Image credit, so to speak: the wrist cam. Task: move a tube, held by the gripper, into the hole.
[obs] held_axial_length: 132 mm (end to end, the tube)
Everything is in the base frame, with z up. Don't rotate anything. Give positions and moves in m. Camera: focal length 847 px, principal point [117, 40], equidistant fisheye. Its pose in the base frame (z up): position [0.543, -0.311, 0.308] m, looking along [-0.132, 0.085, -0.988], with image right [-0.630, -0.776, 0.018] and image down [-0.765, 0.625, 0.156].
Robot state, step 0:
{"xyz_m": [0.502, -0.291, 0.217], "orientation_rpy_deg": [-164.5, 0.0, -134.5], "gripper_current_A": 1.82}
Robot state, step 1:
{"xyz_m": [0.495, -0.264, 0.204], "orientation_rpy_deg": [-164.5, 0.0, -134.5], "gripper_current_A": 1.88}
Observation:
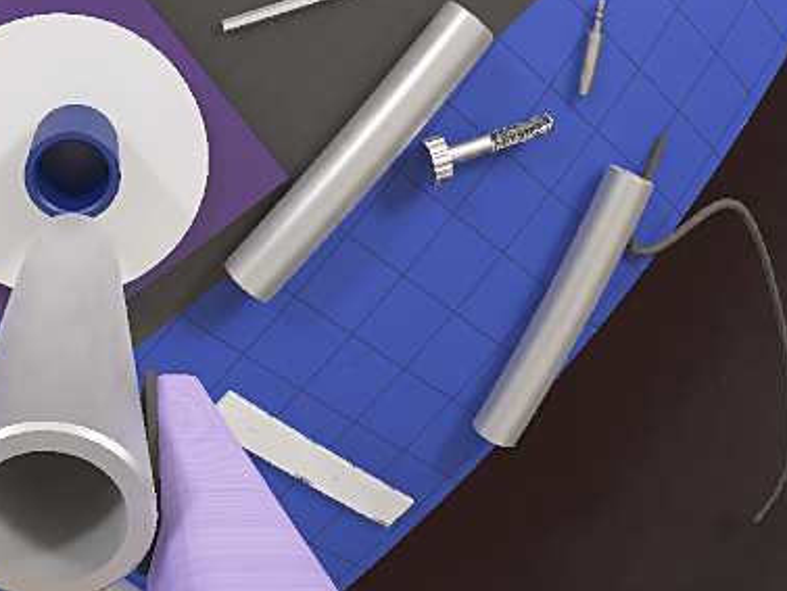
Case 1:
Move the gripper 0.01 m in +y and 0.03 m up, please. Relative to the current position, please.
[0.000, 0.010, 0.030]
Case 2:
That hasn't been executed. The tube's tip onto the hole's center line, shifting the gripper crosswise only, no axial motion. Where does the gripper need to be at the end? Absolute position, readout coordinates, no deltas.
[0.499, -0.265, 0.204]
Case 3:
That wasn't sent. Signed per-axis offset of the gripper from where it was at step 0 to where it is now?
[-0.007, 0.027, -0.013]
